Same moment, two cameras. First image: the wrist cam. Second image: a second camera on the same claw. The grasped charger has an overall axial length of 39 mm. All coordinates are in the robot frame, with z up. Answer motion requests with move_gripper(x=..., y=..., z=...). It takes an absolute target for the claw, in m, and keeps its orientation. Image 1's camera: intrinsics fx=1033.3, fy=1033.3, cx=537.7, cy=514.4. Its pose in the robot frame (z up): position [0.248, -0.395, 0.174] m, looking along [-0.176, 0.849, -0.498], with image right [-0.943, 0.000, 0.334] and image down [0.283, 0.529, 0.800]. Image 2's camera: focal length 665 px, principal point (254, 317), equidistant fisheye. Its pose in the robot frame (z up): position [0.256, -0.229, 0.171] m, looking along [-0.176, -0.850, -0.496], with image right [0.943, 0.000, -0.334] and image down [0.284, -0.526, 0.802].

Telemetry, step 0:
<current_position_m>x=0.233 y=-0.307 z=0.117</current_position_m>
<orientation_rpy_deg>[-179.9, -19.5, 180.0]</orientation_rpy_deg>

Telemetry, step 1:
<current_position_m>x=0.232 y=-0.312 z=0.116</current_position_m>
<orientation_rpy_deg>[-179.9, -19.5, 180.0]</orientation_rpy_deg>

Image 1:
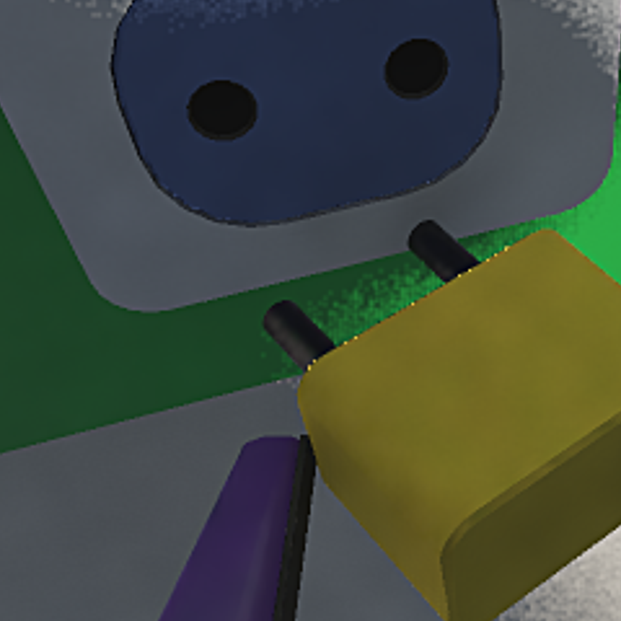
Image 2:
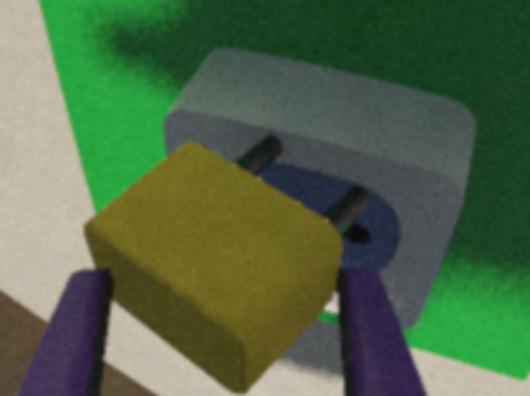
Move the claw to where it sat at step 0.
move_gripper(x=0.233, y=-0.307, z=0.117)

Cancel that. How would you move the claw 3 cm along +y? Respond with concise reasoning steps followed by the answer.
Now at x=0.232 y=-0.312 z=0.116
Move by x=0.000 y=0.030 z=0.000
x: 0.232 + 0.000 = 0.232
y: -0.312 + 0.030 = -0.282
z: 0.116 + 0.000 = 0.116
Answer: move_gripper(x=0.232, y=-0.282, z=0.116)

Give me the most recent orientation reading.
[-179.9, -19.5, 180.0]

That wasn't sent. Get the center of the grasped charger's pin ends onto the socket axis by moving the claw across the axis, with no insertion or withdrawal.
move_gripper(x=0.231, y=-0.332, z=0.116)
